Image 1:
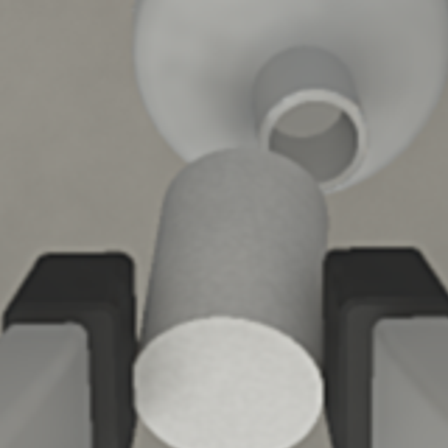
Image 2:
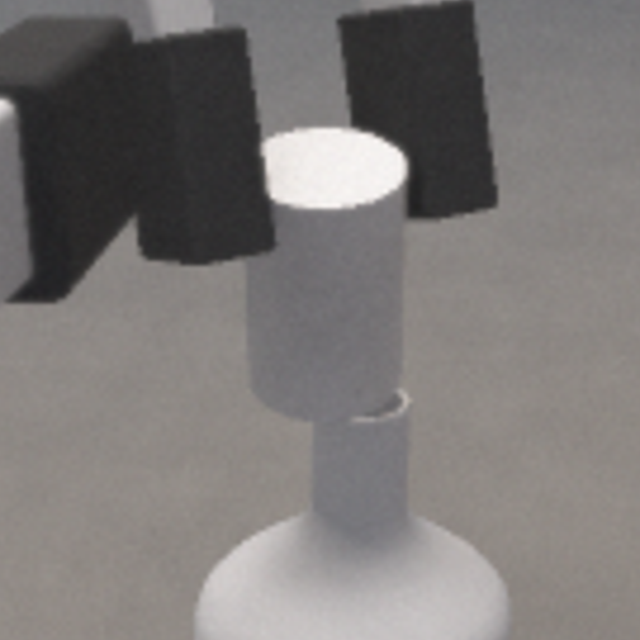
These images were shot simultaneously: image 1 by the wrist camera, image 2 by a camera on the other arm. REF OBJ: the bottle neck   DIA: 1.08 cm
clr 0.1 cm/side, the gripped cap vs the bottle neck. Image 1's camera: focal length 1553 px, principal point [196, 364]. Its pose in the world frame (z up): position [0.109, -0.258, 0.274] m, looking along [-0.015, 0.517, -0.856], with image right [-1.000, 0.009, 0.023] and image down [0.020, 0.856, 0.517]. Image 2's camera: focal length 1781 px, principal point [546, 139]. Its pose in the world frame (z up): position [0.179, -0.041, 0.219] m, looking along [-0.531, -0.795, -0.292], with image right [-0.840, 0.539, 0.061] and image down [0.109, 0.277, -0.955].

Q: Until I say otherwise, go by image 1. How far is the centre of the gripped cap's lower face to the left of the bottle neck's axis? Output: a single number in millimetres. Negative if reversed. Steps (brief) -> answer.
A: Leading end at [244, 216], bottle neck at [313, 143]
Gap along the axis ≈ 6.1 mm
Pushed straight on, it lands at [241, 189]
Its miss has a component of 78.5 px to the left
Scale that way ≈ 10.25 px/mm
Offset = 78.5 / 10.25 = 7.7 mm
Final answer: 7.7

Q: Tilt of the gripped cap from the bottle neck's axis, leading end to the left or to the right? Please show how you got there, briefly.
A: Leading end at [244, 216]
20 mm back along its center line: [230, 351]
If it were straight, that would be at [256, 320]
The difference has a component of 31.8 px to the left
At about 11.79 px/mm, that's 31.8 / 11.79 = 2.7 mm
Its rear end leans asin(2.7 / 20) = 8° that way, so its leading end points to the right
Final answer: right

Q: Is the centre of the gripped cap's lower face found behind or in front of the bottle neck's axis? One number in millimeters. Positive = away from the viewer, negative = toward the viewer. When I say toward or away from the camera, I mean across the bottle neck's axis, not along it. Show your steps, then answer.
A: Image 1: leading end at [244, 216], bottle neck at [313, 143]
Image 2: leading end at [325, 377], bottle neck at [362, 400]
Let g be the gap along the axis, d the offset away from image 1's camera, and s the offset to the right in image 1
s ≈ -7.7 mm
In image 1 it looks 5.3 mm out along the axis: 0.4 g + 0.91 d + 0.06 s = 5.3
In image 2 it looks 2.3 mm out along the axis: 0.9 g - 0.34 d + 0.26 s = 2.3
Solving: g = 6.2 mm, d = 3.6 mm
Final answer: 3.6

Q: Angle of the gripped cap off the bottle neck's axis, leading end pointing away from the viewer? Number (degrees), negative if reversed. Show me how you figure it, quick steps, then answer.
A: Leading end at [244, 216]
20 mm back along its center line: [230, 351]
If it were straight, that would be at [256, 320]
The difference has a component of 29.4 px away from the viewer
At about 10.2 px/mm, that's 29.4 / 10.2 = 2.9 mm
Its rear end leans asin(2.9 / 20) = 8° that way, so its leading end points toward the viewer
Final answer: -8
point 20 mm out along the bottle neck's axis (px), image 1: [334, 234]
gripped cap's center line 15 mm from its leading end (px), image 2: [325, 255]
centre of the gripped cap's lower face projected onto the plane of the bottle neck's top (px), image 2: [323, 430]

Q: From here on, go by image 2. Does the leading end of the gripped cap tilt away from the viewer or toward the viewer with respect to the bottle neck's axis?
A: away

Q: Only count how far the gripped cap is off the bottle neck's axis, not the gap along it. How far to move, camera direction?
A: 7.4 mm away from the camera.

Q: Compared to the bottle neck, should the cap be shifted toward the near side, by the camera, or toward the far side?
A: Toward the far side, 7.4 mm.
